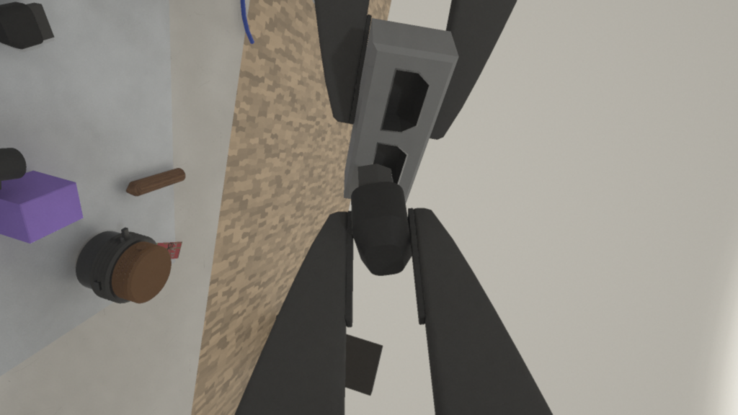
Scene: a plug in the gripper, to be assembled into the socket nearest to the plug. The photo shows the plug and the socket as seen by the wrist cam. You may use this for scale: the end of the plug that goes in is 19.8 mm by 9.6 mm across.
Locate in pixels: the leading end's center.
x=378, y=185
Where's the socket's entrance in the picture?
x=387, y=168
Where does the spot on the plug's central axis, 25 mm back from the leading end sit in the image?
x=384, y=250
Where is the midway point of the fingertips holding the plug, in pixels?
x=380, y=213
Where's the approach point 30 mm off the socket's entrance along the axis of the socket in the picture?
x=391, y=239
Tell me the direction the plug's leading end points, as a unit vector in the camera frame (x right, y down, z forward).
[-0.05, -0.76, 0.65]
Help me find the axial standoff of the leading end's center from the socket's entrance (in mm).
10.2 mm
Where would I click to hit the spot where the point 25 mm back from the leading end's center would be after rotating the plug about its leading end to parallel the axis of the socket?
x=381, y=249
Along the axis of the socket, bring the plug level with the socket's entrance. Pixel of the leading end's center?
x=377, y=164
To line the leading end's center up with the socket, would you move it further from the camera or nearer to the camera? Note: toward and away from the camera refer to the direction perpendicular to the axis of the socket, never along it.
further
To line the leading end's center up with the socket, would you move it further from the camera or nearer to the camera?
further
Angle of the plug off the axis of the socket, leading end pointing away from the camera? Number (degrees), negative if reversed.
-1
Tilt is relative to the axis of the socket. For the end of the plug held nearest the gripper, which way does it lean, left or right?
right
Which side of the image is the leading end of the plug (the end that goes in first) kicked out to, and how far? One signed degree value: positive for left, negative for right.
2°
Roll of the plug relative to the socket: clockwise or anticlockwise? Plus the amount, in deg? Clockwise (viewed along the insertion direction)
anticlockwise, 20°
